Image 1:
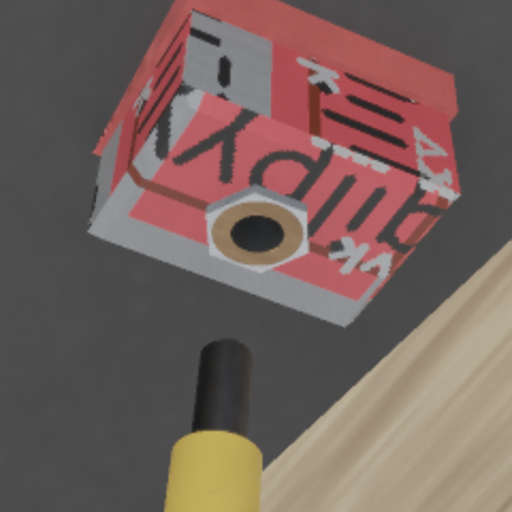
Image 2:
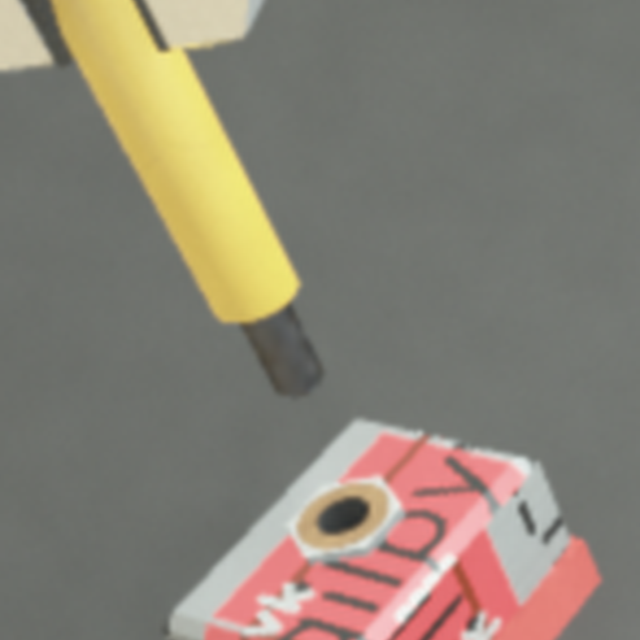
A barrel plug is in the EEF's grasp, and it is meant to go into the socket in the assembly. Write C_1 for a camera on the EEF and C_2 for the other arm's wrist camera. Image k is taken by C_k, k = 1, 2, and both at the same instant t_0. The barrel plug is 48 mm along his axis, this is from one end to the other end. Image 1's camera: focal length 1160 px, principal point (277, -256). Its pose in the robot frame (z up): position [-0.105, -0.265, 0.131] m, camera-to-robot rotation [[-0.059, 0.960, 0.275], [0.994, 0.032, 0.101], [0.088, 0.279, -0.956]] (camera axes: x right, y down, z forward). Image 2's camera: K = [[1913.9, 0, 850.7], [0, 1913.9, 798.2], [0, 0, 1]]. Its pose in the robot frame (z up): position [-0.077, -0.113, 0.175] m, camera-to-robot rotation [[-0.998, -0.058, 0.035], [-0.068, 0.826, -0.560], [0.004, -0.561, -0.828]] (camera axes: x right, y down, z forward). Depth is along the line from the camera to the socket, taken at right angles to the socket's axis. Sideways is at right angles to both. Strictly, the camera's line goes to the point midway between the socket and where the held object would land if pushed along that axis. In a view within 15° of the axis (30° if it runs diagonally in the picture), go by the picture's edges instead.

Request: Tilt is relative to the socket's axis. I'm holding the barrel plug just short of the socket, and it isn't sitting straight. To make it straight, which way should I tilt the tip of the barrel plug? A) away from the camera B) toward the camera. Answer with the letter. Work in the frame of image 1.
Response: A
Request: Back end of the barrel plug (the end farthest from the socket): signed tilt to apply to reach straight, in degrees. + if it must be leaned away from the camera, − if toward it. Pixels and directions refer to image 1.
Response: -2°
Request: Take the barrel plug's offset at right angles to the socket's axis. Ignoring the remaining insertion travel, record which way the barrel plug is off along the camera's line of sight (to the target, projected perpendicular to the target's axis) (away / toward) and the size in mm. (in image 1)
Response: Toward, 1 mm
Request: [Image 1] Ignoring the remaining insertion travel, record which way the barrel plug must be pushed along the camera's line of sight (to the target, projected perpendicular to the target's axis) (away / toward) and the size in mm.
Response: Away, 1 mm
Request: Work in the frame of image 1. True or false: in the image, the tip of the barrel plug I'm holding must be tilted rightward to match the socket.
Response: False
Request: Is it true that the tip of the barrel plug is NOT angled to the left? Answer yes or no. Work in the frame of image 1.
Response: yes
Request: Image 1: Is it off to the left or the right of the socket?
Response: left
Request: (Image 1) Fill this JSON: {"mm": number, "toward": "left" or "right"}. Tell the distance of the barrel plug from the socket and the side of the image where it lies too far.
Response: {"mm": 3, "toward": "left"}
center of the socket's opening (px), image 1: (257, 233)
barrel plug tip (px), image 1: (227, 349)
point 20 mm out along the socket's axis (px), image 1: (252, 398)
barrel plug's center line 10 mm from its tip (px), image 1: (218, 446)
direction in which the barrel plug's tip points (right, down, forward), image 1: [0.05, -0.49, 0.87]
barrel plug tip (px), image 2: (302, 386)
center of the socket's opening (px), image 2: (343, 516)
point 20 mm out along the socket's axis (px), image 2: (268, 370)
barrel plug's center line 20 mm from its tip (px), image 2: (215, 218)
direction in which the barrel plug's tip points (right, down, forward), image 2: [0.22, 0.66, 0.72]
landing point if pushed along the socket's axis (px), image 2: (358, 497)
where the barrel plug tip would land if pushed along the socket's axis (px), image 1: (233, 226)
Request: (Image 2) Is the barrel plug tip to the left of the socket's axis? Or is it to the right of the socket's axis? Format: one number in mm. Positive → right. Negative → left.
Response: 2
